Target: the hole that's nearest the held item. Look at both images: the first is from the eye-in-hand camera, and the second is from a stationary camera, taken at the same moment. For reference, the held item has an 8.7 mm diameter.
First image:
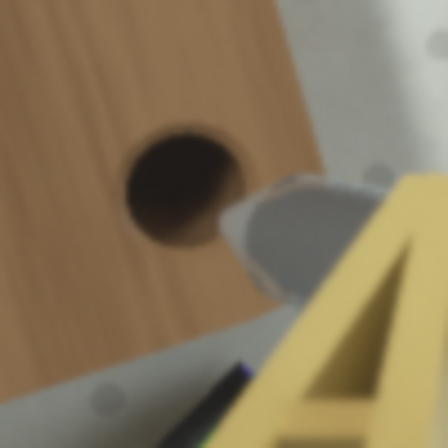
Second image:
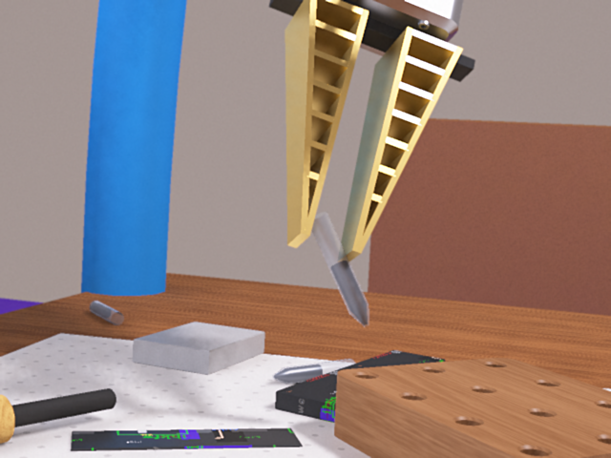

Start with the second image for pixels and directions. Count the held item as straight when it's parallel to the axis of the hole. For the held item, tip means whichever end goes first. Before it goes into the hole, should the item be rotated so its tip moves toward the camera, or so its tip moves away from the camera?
It should be rotated so its tip moves toward the camera.

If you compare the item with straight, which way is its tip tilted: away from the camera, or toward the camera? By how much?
Away from the camera, 8 degrees

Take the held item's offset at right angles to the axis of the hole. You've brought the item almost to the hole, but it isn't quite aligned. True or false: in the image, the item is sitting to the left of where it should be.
True

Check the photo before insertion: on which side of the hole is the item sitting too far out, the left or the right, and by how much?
The left, 1 mm

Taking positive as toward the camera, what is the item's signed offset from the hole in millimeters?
+1 mm

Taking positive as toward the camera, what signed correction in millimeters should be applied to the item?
-1 mm

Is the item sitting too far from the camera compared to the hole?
No

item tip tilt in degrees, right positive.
26

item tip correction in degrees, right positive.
-26
